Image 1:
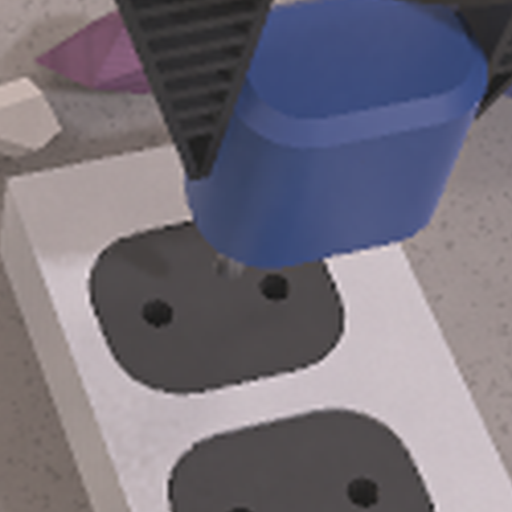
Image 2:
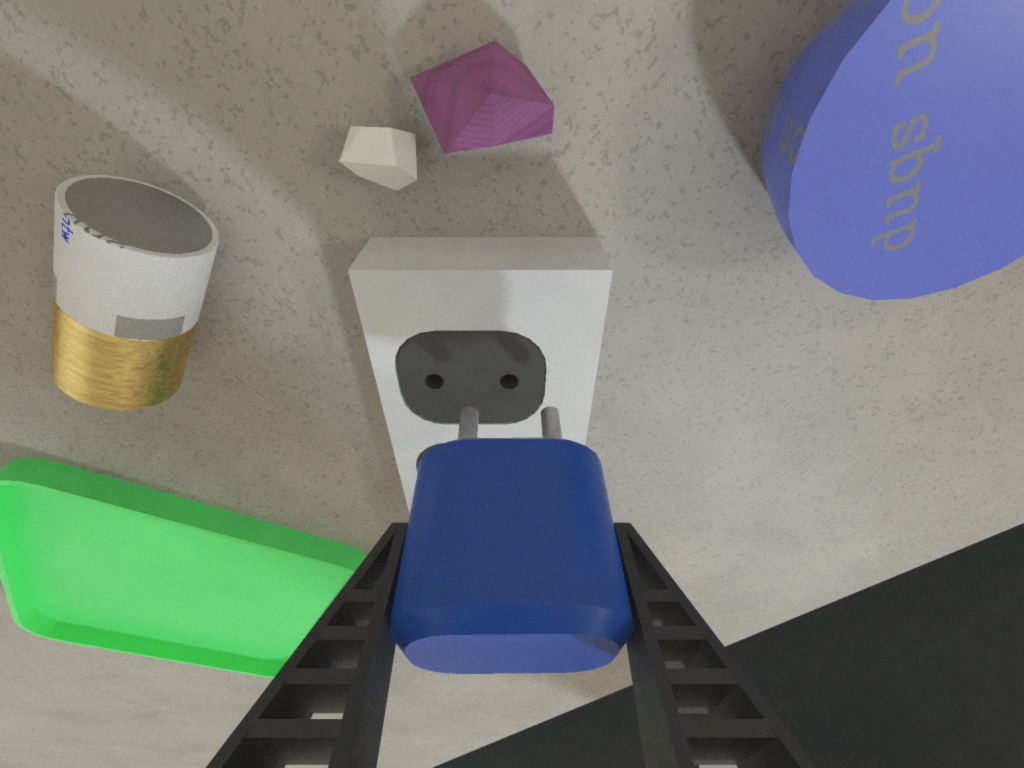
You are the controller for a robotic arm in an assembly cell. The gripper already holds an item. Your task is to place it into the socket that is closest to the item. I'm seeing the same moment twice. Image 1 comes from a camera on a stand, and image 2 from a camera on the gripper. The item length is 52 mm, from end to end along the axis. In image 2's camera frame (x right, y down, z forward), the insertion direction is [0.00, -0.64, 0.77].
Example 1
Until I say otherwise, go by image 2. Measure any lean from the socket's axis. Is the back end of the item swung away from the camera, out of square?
Yes

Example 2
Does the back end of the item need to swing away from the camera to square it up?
No

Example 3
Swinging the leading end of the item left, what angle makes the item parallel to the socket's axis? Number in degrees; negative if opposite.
-1

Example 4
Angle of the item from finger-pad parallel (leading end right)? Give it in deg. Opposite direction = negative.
-1

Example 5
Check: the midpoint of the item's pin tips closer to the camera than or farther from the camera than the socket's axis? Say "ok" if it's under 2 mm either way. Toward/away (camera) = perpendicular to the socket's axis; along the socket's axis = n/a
ok

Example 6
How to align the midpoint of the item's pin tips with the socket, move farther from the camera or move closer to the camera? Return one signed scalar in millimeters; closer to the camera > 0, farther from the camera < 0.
1
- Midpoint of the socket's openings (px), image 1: (216, 300)
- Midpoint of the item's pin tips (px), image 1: (288, 256)
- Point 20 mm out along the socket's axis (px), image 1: (234, 223)
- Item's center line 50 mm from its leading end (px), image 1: (354, 59)
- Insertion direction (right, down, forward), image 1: [-0.09, 0.59, 0.80]
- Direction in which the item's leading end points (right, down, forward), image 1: [-0.11, 0.55, 0.83]
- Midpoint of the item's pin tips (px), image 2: (509, 411)
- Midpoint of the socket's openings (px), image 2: (471, 381)
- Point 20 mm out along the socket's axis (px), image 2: (465, 438)
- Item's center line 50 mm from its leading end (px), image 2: (511, 644)
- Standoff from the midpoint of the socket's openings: 10 mm
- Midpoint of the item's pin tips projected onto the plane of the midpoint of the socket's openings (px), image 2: (509, 385)
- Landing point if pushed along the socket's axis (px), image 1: (278, 293)

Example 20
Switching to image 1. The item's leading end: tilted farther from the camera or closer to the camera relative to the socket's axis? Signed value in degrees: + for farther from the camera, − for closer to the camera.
2

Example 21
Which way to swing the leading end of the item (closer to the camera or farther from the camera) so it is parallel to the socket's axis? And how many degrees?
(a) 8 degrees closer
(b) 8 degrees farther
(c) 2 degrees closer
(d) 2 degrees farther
c

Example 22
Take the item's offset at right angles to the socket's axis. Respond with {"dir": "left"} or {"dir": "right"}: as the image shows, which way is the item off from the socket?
{"dir": "right"}

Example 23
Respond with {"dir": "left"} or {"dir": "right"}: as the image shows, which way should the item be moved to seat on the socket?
{"dir": "left"}
